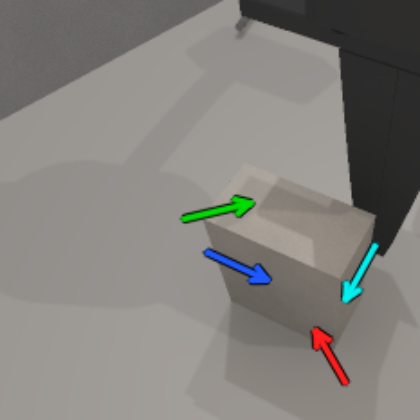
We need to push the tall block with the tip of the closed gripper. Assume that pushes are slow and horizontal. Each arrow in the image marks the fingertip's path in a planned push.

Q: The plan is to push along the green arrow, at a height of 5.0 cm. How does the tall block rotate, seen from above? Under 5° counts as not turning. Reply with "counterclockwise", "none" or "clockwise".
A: clockwise
